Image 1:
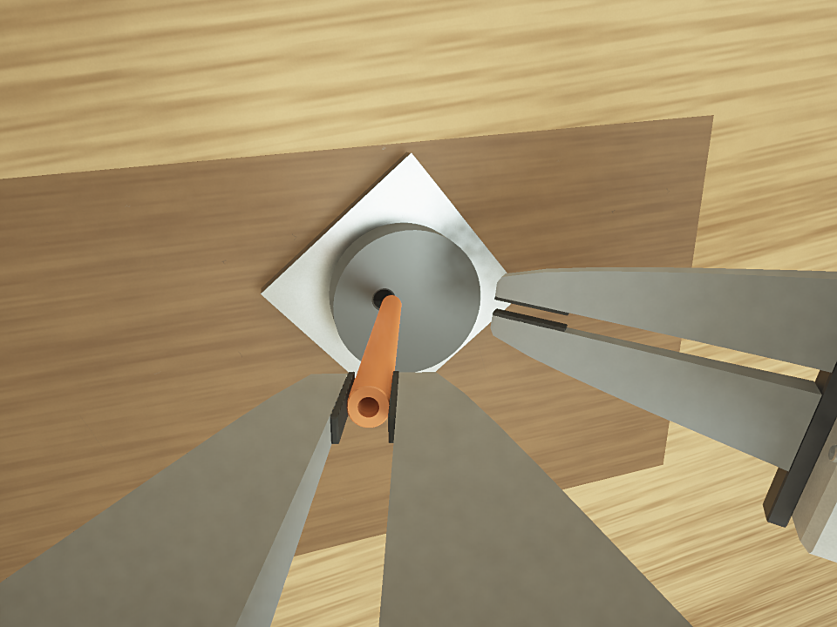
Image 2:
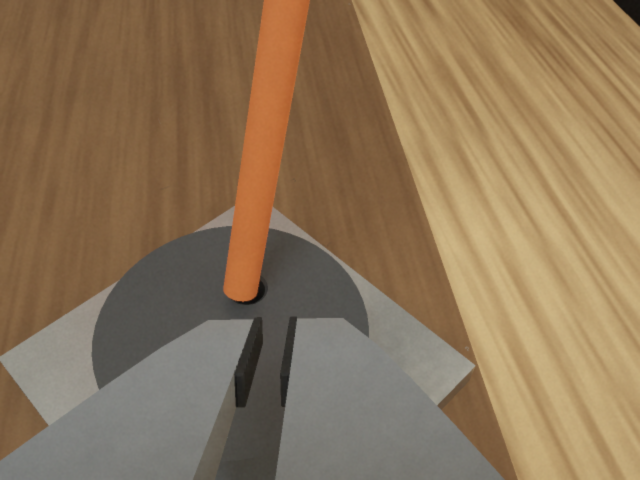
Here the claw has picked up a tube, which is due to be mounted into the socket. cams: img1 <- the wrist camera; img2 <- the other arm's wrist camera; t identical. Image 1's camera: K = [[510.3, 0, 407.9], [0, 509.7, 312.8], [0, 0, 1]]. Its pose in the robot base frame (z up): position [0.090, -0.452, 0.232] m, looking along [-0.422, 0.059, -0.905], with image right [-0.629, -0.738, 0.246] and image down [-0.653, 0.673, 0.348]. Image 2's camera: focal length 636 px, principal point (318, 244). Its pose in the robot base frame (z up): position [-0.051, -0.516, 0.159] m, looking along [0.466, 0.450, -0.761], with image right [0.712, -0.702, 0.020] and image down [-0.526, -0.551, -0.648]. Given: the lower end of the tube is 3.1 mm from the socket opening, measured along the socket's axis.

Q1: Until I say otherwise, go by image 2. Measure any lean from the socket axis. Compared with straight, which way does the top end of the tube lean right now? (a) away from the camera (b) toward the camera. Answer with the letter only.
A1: a
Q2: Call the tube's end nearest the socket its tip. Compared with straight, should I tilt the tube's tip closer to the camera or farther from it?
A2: Farther from the camera.
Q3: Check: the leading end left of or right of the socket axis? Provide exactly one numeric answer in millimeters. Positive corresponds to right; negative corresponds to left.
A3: -2
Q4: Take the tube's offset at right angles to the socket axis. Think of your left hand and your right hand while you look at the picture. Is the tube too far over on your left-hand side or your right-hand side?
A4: It's too far over on the left-hand side.
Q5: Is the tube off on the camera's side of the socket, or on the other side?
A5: the camera's side
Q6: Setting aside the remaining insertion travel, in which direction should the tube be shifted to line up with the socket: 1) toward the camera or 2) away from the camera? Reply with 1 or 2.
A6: 2
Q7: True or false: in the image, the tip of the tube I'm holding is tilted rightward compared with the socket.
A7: False
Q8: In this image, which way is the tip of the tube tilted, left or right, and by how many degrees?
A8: Left, 12 degrees
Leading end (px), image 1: (391, 305)
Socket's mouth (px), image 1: (383, 299)
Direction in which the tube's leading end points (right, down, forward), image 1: [0.00, -0.17, 0.98]
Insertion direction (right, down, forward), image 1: [-0.25, -0.35, 0.90]
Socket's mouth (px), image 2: (247, 288)
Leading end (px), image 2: (240, 290)
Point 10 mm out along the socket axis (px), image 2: (244, 264)
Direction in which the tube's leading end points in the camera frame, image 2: [-0.19, 0.81, 0.55]
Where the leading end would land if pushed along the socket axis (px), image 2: (241, 297)
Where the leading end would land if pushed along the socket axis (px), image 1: (390, 302)
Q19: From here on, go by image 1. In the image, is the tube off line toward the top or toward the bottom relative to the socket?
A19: Toward the bottom
